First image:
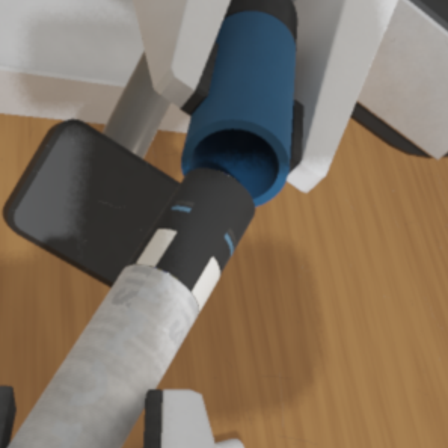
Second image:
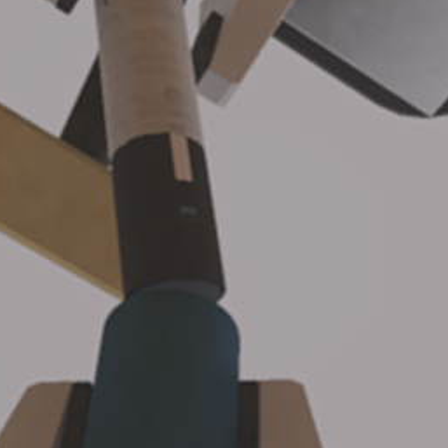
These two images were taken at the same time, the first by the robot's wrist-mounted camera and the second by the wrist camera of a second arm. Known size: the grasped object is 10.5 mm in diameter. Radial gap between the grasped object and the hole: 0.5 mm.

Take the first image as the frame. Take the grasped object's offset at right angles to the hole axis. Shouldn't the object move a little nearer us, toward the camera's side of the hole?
Yes
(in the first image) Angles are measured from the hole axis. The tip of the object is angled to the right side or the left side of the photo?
It is angled to the right side.
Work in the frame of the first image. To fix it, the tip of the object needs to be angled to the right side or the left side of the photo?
It needs to be angled to the left side.
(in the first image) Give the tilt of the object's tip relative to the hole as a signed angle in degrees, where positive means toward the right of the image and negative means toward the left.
+18.4°
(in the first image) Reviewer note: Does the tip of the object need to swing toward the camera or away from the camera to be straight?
The tip needs to swing 15.6° away from the camera.
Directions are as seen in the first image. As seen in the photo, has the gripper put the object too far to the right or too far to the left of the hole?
It has put it too far to the left.
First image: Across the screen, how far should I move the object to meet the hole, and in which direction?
1.3 mm to the right
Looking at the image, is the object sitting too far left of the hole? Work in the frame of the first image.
Yes
